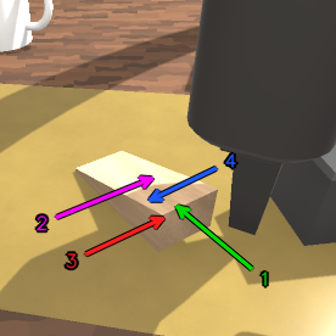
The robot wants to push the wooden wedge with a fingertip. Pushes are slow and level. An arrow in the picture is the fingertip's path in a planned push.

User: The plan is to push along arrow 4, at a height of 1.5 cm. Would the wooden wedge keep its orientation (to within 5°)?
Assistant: No
